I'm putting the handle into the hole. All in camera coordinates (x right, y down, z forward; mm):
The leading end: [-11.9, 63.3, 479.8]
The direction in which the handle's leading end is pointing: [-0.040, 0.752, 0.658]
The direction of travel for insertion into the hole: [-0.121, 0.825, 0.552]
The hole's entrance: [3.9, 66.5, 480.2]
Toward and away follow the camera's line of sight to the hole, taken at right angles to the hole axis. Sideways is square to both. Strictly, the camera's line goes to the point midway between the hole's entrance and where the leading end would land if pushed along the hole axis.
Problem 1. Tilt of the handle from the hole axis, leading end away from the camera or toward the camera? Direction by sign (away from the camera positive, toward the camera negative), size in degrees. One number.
+8
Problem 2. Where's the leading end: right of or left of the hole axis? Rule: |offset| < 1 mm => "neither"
left
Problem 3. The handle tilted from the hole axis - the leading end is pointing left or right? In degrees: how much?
right, 4°
